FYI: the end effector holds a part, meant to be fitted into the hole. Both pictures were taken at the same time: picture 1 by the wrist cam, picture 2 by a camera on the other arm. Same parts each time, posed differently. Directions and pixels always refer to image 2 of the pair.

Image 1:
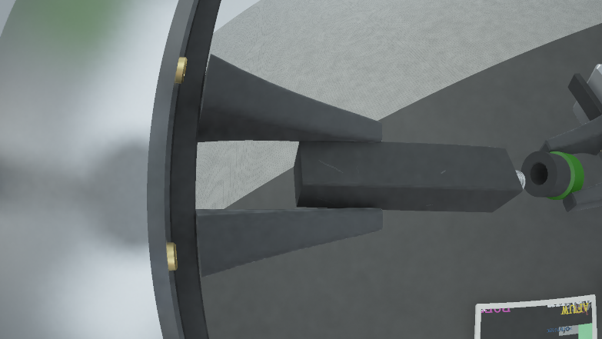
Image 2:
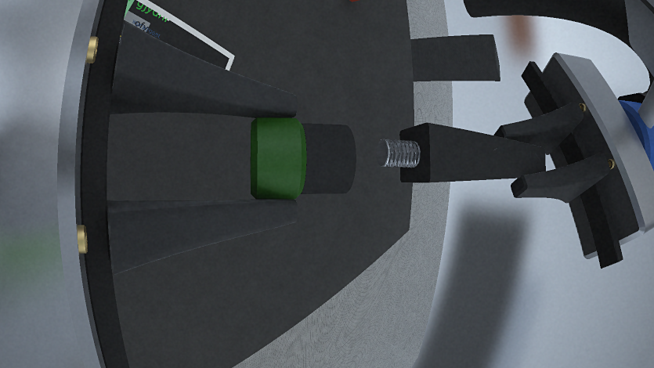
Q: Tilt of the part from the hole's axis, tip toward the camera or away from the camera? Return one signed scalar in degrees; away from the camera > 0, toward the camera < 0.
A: -0.8
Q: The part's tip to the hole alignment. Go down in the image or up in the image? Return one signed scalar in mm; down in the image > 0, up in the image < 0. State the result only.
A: 2
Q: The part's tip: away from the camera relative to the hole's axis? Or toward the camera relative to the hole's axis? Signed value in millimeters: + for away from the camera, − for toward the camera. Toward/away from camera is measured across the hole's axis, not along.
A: 3
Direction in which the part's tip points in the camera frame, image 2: [-0.99, -0.01, -0.14]
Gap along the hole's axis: 15 mm

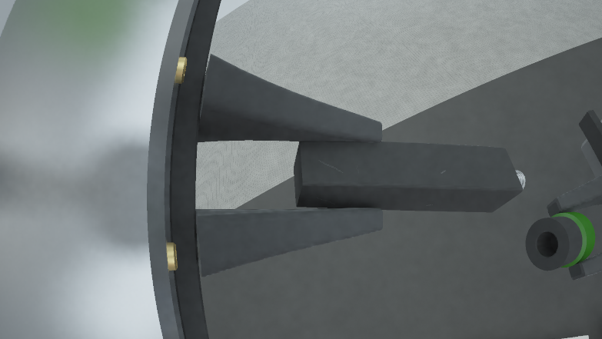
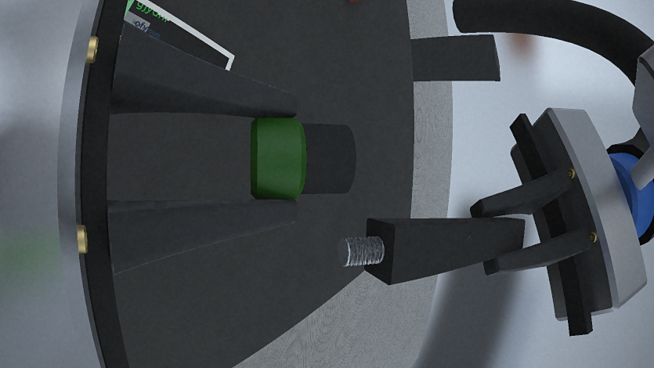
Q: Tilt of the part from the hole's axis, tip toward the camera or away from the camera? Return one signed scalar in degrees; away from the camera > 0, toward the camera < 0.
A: -3.6
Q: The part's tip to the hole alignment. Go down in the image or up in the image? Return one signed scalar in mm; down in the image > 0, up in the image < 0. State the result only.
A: -30
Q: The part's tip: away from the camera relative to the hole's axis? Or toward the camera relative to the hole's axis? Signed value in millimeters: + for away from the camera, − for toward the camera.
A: 5
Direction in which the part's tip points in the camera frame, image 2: [-0.98, -0.02, -0.18]
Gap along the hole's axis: 0 mm

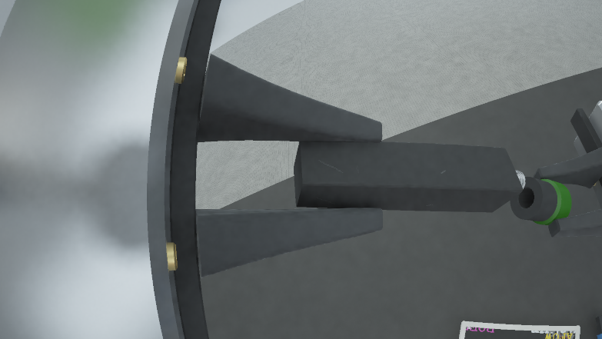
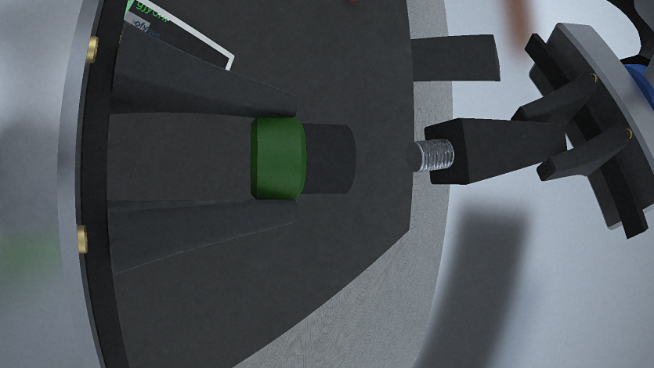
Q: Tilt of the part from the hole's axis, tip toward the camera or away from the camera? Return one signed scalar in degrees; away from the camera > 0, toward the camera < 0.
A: -3.0
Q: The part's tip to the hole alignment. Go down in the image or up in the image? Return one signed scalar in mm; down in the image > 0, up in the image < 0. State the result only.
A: 1
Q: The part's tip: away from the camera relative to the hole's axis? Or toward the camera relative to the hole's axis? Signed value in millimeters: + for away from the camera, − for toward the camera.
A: -11
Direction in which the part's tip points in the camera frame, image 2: [-0.98, 0.13, -0.17]
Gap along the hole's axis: 19 mm

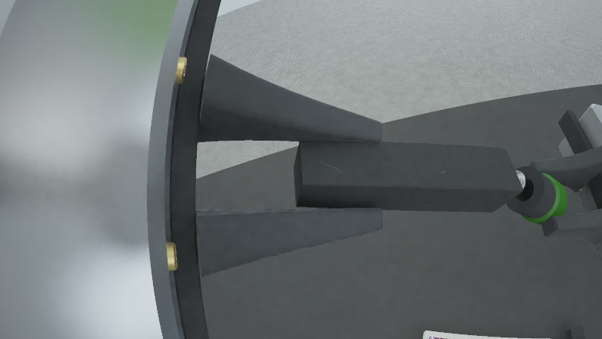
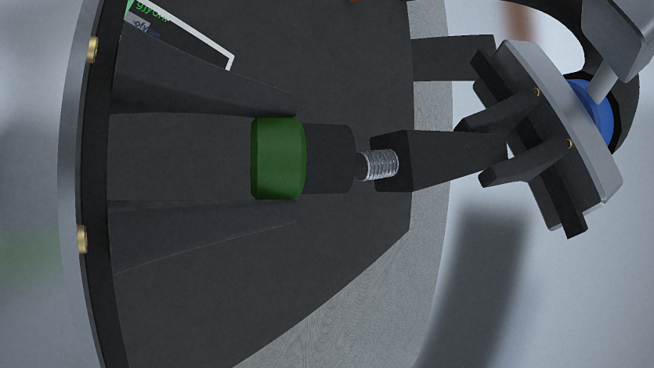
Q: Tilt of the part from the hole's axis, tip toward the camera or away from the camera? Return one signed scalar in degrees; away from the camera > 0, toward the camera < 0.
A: -14.5
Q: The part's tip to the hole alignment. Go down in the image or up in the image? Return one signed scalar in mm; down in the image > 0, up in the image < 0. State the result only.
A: -2
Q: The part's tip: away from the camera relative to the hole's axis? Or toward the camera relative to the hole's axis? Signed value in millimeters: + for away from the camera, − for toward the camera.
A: -1
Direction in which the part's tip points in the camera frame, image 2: [-0.93, 0.12, -0.36]
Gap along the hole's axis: 5 mm
